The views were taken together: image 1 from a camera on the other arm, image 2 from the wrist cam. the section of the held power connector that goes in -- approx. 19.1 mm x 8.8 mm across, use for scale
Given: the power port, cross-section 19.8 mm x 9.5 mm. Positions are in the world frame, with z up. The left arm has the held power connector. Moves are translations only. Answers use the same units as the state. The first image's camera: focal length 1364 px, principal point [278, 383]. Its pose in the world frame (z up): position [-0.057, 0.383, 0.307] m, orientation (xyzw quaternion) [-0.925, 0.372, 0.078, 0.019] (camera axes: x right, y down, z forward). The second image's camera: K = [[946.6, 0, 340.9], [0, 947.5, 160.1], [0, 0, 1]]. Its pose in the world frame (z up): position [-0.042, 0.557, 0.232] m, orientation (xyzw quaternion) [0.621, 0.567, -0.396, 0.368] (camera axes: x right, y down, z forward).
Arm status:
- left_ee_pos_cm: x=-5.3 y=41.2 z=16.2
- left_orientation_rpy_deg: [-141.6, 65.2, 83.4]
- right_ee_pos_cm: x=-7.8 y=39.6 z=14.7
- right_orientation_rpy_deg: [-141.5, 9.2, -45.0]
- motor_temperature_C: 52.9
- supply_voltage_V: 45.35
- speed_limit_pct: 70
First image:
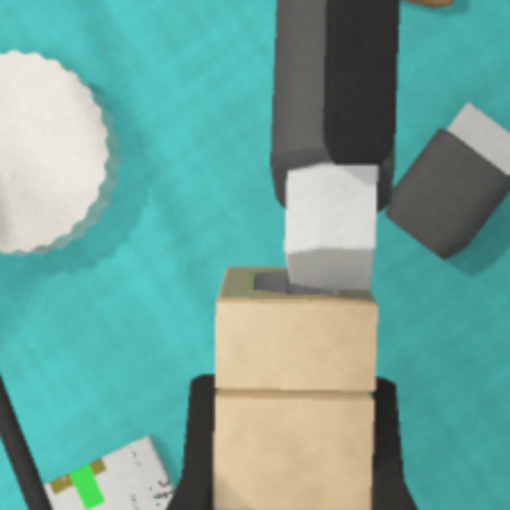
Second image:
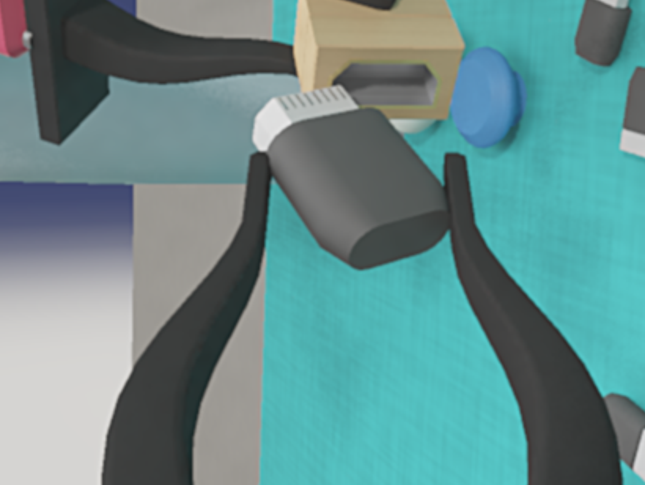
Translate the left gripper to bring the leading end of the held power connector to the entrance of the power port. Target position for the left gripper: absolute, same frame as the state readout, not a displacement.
x=-5.7 y=41.6 z=14.7
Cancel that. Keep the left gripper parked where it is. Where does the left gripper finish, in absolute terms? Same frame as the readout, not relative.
x=-5.3 y=41.2 z=16.2
